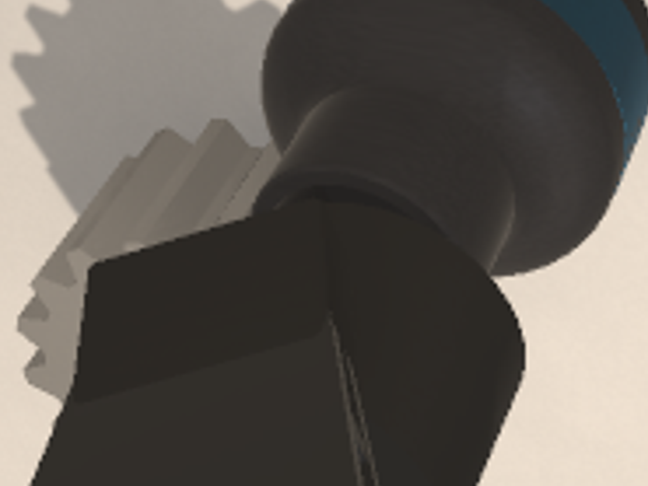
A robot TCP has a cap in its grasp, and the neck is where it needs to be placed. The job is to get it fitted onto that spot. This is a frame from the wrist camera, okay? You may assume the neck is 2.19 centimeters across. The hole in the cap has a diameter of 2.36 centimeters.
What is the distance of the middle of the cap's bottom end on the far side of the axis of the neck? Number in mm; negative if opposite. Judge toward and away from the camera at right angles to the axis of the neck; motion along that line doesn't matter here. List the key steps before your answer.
Leading end at x=384, y=317, neck at x=357, y=263
Gap along the axis ≈ 2.6 mm
Pushed straight on, it lands at x=394, y=297
Its miss has a component of 12.0 px to the far side
Scale that way ≈ 7.36 px/mm
Offset = 12.0 / 7.36 = 1.6 mm
Answer: 1.6
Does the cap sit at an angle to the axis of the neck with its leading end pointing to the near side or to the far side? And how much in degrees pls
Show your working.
If it were straight, the cap would be seen about 49° from end-on
It's seen about 49° from end-on
Its tail end leans 49 - 49 = 0°
Answer: 0°
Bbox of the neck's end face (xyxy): [252, 171, 467, 350]
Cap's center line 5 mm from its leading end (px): x=363, y=356
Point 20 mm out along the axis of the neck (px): x=268, y=423
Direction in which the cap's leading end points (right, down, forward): [0.41, -0.50, 0.76]
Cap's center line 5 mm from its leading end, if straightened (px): x=363, y=356
